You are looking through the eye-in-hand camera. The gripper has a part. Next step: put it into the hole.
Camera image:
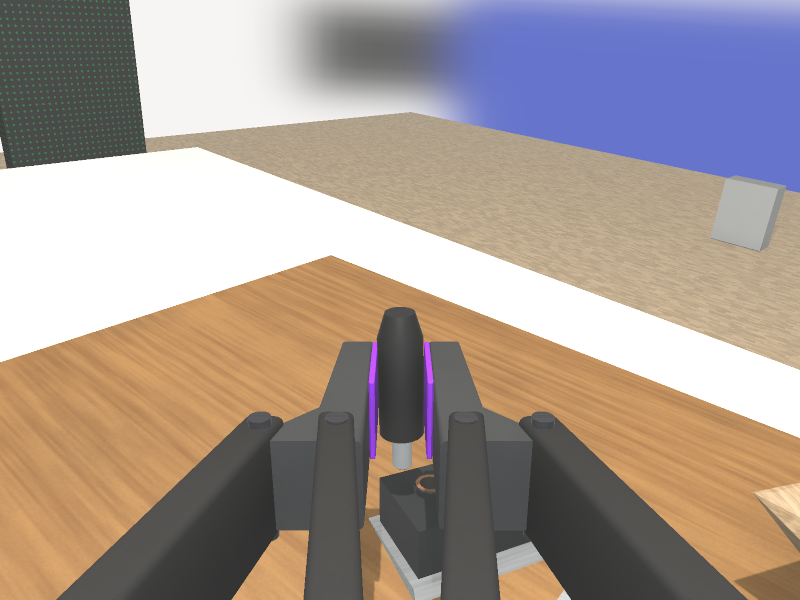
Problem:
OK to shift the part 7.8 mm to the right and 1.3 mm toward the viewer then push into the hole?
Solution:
Yes. It's already straight, so go ahead.
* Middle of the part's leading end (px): (402, 466)
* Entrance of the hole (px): (430, 482)
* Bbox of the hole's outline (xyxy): [419, 476, 440, 489]
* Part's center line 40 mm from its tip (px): (400, 332)
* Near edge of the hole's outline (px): (430, 489)
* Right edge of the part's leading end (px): (409, 466)
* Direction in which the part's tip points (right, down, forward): [0.02, 0.94, 0.33]
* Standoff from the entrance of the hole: 4.4 mm
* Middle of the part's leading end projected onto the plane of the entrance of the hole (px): (402, 479)
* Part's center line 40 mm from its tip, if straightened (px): (402, 332)
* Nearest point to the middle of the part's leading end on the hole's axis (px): (430, 469)
